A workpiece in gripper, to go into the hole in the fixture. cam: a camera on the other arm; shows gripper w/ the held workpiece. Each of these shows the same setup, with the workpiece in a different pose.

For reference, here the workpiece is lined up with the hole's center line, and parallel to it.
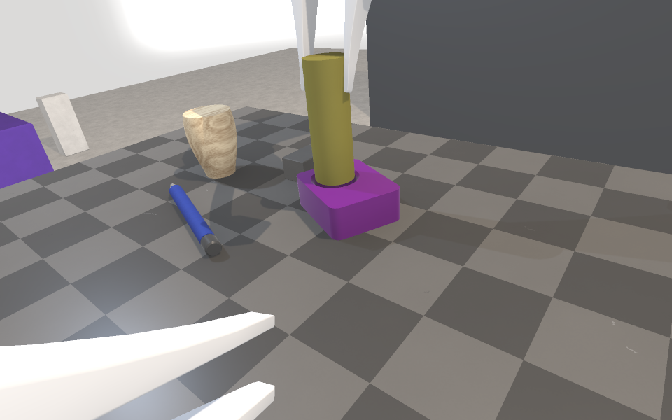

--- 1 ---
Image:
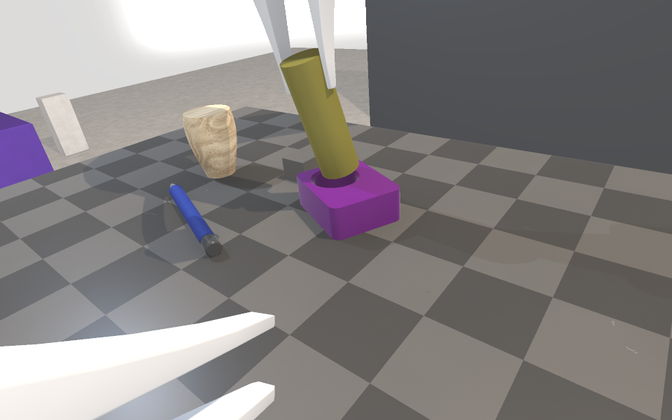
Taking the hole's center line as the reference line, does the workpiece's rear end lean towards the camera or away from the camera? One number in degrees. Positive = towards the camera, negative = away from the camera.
+7
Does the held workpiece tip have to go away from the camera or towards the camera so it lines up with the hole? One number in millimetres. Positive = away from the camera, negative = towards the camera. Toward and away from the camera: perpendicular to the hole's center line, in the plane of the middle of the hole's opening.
-7.5
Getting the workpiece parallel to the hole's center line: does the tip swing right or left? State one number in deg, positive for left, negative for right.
+13

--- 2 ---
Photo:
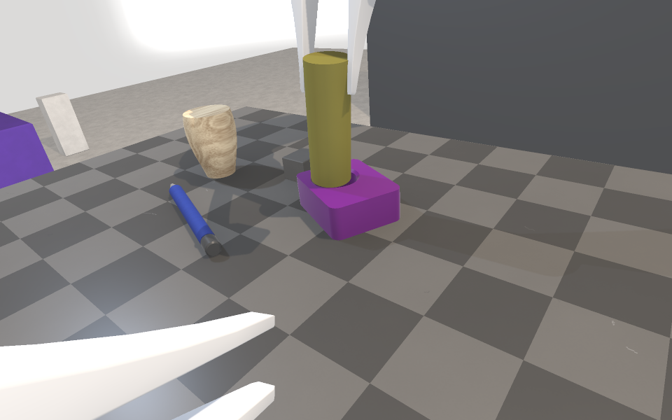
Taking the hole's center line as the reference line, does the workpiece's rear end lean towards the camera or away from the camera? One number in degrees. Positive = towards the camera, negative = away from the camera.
+6
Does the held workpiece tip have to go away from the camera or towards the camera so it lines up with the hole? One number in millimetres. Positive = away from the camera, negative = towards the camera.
+3.4
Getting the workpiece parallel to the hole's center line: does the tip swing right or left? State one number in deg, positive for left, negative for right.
-3

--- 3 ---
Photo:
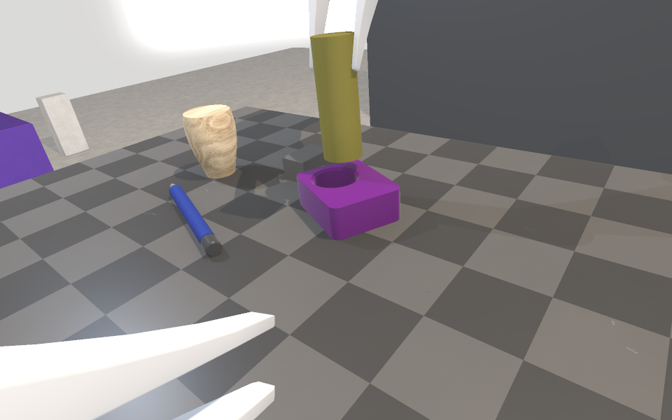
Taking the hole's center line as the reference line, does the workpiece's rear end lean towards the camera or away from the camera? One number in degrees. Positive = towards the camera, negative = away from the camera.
-1
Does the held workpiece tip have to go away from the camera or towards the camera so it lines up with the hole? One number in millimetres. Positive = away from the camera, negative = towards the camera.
-13.1
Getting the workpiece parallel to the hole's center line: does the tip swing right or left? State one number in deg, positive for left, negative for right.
+1
